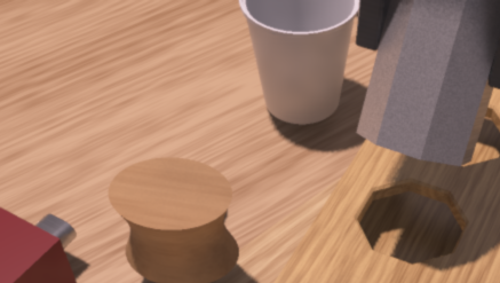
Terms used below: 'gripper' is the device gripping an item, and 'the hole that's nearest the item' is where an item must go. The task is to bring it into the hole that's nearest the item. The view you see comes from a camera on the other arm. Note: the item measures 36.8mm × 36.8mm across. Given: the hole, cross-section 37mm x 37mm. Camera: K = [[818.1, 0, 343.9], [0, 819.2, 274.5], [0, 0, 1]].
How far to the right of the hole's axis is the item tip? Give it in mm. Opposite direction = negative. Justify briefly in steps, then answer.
Leading end at (414, 147), hole at (411, 219)
Gap along the axis ≈ 33.9 mm
Pushed straight in, it lands at (405, 214)
Its miss has a component of 6.8 px left
Scale that way ≈ 2.74 px/mm
Offset = 6.8 / 2.74 = 2.5 mm
Answer: -2.5

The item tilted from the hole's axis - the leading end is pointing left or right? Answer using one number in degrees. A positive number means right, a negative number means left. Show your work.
Leading end at (414, 147)
30 mm back along its center line: (439, 57)
If it were straight, that would be at (423, 74)
The difference has a component of 13.8 px right
At about 3.21 px/mm, that's 13.8 / 3.21 = 4.3 mm
Its tail end leans asin(4.3 / 30) = 8° that way, so its leading end points left
Answer: -8

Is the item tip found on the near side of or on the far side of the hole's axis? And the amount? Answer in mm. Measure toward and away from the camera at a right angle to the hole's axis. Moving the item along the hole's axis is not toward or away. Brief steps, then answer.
Leading end at (414, 147), hole at (411, 219)
Gap along the axis ≈ 33.9 mm
Pushed straight in, it lands at (405, 214)
Its miss has a component of 3.8 px to the far side
Scale that way ≈ 2.05 px/mm
Offset = 3.8 / 2.05 = 1.9 mm
Answer: 1.9 mm to the far side

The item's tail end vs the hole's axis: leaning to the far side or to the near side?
far side

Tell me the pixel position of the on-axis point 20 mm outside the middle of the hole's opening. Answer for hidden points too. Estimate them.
(416, 181)

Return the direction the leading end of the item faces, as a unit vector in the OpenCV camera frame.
[-0.25, 0.91, 0.33]

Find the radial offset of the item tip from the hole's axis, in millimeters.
3.1
